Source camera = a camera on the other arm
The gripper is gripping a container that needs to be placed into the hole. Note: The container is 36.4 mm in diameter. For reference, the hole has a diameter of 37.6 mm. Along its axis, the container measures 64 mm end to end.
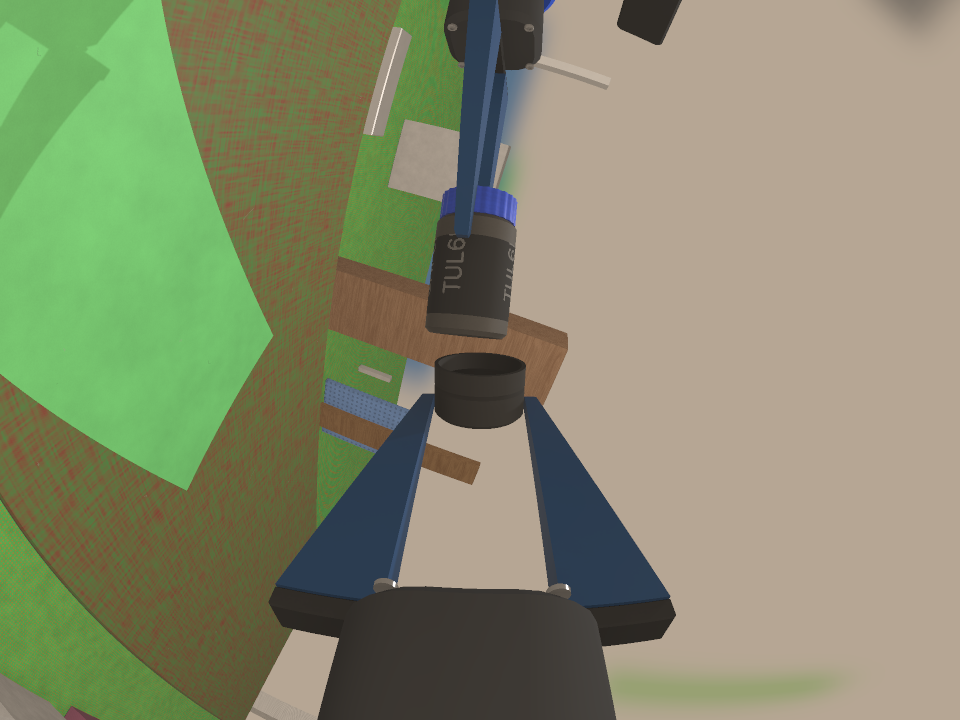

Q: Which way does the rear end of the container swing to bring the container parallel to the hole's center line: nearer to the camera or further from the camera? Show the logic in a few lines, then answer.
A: If it were straight, the container would be seen about 79° from end-on
It's seen about 92° from end-on
Its rear end leans 92 - 79 = 13° further from the camera, so its leading end points nearer to the camera
Final answer: Nearer
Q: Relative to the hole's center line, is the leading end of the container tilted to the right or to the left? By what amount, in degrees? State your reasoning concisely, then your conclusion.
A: Leading end at x=465, y=335
50 mm back along its center line: x=476, y=226
If it were straight, that would be at x=468, y=221
The difference has a component of 8.4 px to the right
At about 2.27 px/mm, that's 8.4 / 2.27 = 3.7 mm
Its rear end leans asin(3.7 / 50) = 4° that way, so its leading end points to the left
Final answer: Left, 4 deg
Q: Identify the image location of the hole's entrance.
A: x=480, y=363
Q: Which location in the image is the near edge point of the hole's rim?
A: x=480, y=375
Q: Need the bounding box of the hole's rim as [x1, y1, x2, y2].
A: [438, 353, 522, 375]
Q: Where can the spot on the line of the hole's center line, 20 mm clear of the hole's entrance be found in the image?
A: x=481, y=319
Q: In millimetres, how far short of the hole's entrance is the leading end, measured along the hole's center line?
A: 12.3 mm
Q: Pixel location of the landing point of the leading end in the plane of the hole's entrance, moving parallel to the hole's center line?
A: x=464, y=362
